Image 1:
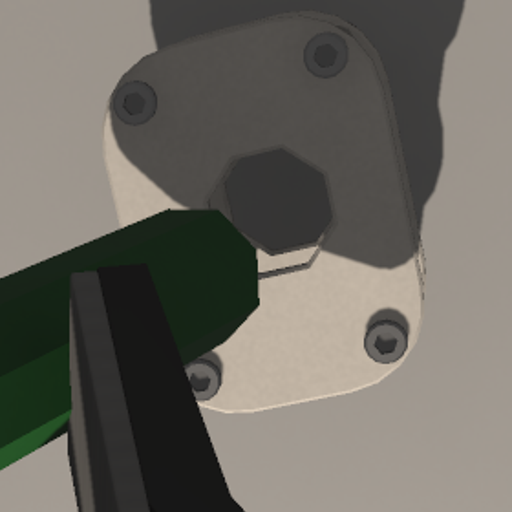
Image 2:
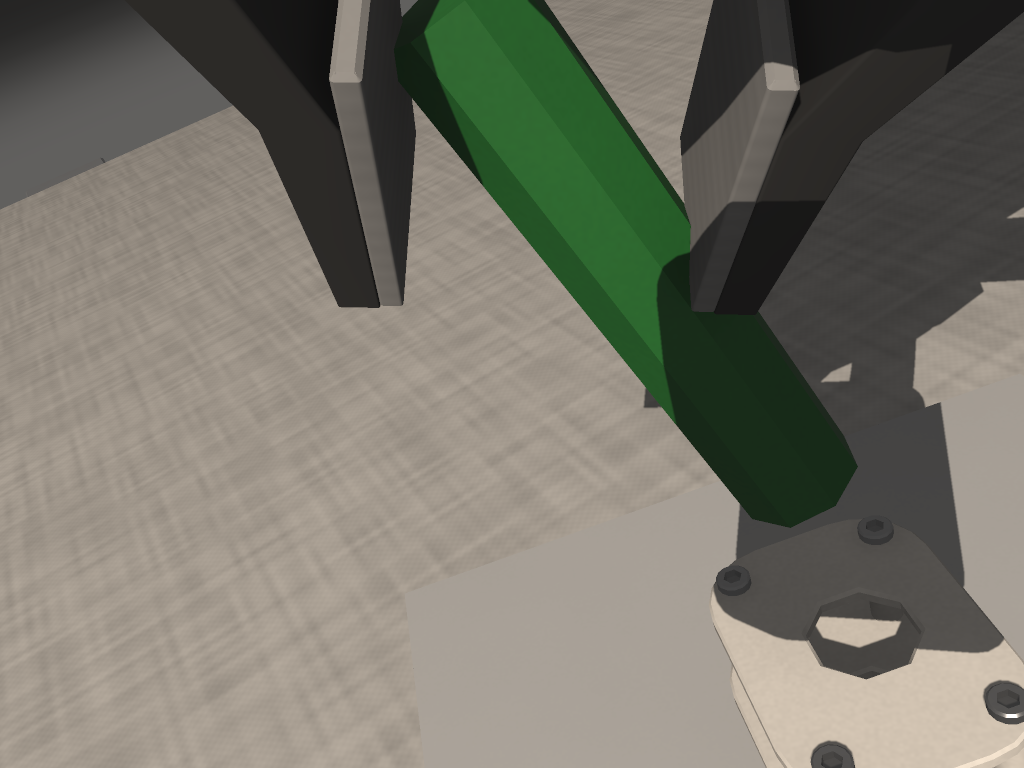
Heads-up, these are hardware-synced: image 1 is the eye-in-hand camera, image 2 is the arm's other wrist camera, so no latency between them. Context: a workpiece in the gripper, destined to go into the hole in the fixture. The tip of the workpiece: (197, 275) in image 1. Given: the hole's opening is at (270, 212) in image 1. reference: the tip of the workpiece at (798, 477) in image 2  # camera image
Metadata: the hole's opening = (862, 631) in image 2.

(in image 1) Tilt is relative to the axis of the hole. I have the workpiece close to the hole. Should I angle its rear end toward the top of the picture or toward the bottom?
Top

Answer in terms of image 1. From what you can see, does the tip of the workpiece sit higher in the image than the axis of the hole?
no

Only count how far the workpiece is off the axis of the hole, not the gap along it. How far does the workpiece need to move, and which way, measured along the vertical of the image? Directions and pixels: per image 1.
2 mm toward the top

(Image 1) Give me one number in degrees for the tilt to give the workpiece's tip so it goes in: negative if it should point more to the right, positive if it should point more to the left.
+19°

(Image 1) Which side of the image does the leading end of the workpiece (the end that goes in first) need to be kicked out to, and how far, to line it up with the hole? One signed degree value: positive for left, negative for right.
19°
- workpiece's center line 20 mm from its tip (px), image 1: (104, 321)
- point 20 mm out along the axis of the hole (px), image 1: (253, 238)
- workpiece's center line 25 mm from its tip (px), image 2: (695, 339)
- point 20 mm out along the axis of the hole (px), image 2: (845, 527)
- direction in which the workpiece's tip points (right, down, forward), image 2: [0.59, 0.65, 0.48]
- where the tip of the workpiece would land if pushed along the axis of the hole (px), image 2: (831, 648)
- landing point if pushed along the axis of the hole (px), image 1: (230, 230)

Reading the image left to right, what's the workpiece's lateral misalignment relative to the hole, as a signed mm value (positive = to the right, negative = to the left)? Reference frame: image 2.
-5 mm

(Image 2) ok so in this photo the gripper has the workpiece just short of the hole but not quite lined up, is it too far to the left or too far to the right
too far to the left
